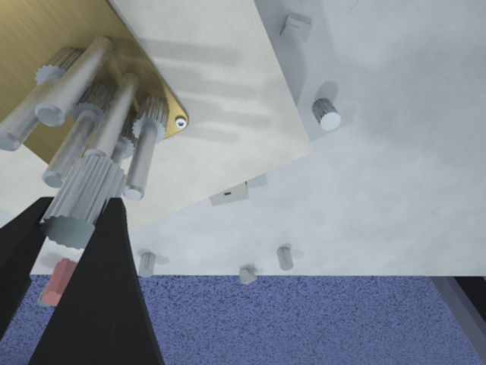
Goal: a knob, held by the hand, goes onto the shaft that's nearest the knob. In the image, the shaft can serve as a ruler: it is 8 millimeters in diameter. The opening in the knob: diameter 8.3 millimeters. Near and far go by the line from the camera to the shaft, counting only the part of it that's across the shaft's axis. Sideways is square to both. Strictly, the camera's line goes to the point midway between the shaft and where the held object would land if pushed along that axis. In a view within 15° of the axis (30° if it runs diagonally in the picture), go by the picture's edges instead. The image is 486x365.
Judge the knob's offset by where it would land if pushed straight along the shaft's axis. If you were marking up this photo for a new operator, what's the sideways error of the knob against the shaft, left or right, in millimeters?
Right, 2.9 mm
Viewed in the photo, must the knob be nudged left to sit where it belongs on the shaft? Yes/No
Yes
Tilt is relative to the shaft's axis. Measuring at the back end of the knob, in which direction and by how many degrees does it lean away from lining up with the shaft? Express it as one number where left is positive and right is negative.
+2°
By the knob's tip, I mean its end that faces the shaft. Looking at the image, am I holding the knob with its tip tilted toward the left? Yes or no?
No
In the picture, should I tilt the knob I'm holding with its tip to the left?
Yes
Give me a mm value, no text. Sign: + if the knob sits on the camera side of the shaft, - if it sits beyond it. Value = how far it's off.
2.9
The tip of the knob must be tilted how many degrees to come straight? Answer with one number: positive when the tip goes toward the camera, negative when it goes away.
-6°
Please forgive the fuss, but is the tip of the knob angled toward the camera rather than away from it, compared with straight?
Yes
